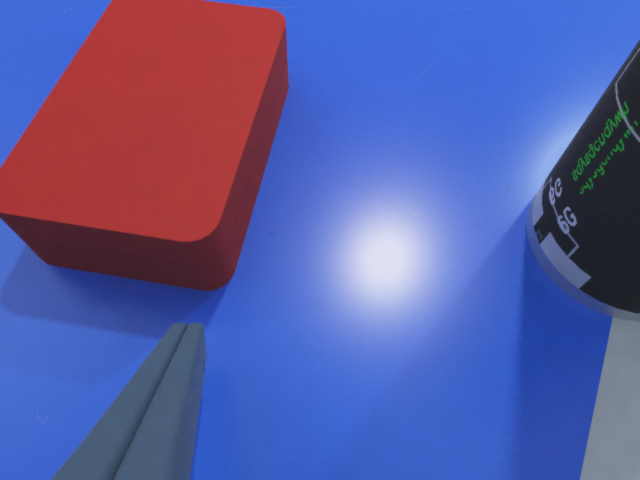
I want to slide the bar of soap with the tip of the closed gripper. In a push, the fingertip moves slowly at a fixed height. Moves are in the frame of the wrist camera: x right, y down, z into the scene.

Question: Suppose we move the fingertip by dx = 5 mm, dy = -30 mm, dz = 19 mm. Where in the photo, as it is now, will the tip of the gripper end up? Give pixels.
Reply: (226, 214)

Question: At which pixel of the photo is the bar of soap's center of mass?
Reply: (168, 128)

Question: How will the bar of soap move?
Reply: It slides, and turns counterclockwise by about 10° (seen from above).
